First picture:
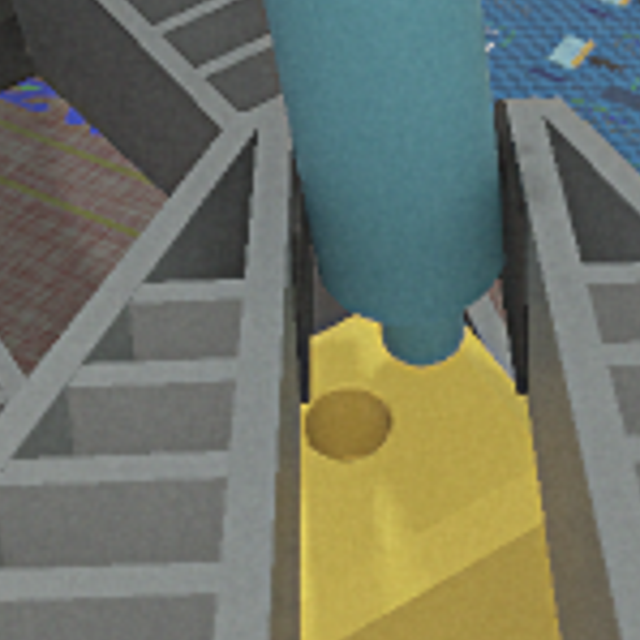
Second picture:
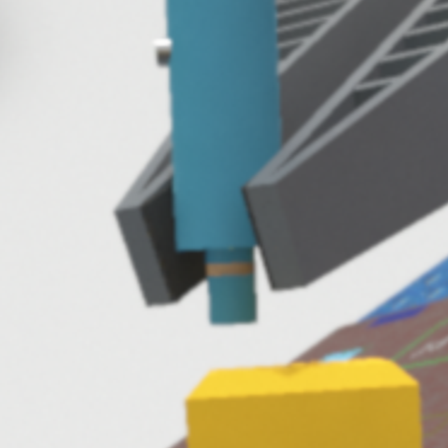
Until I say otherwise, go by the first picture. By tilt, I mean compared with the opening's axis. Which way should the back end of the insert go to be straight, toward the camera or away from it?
Toward the camera, by 2°.
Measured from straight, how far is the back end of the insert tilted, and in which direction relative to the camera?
2°, away from the camera
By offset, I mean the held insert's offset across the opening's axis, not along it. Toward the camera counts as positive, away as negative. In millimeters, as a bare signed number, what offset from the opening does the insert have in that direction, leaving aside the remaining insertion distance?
-2.7
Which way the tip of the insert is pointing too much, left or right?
It points too much to the right.
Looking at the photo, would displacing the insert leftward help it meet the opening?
Yes
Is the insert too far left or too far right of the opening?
right
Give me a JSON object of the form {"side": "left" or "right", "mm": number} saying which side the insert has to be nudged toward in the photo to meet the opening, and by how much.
{"side": "left", "mm": 5.8}
